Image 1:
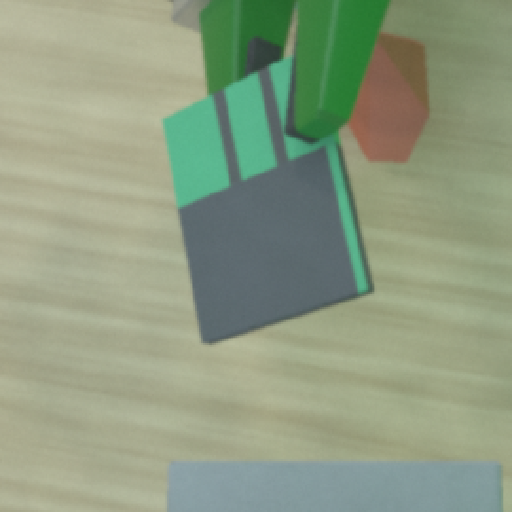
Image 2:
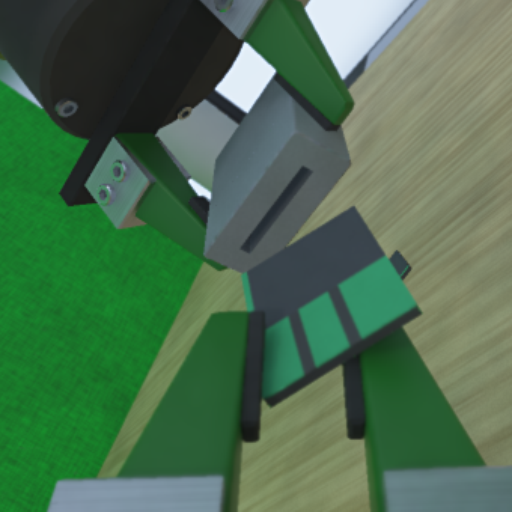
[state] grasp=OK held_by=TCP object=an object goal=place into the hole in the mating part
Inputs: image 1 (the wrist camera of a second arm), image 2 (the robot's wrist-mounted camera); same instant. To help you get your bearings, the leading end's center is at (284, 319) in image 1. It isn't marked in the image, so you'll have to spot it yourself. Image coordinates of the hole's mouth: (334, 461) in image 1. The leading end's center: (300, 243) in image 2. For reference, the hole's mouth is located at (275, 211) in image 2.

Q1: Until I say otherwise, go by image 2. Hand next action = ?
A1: Tilt the object's back end 7° left and 9° farther from the camera, pivoting on its leading end. Roll it 27° counterclockwise, as seen from its back end. Move the object 4.4 mm left and 4.4 mm farther from the camera. Then slide it straight in.

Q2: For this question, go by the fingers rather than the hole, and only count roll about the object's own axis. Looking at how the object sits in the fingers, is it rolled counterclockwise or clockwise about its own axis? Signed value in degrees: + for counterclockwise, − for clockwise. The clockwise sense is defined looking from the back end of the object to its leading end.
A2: 30
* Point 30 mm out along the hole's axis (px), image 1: (334, 217)
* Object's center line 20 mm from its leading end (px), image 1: (254, 170)
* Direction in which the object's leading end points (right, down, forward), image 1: [0.20, 0.96, -0.19]
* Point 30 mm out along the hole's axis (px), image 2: (279, 314)
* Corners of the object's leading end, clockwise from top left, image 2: (240, 274), (353, 204), (359, 213), (247, 282)
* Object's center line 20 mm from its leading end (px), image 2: (324, 305)
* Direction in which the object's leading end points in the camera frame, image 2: [-0.22, -0.34, 0.92]
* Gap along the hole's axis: 17.2 mm
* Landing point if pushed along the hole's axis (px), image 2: (295, 192)
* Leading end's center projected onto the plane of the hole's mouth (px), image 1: (282, 461)

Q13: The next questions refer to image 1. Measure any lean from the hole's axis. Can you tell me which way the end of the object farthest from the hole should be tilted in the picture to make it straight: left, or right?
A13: Right

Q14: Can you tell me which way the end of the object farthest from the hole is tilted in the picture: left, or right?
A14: Left

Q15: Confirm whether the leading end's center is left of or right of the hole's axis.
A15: Left
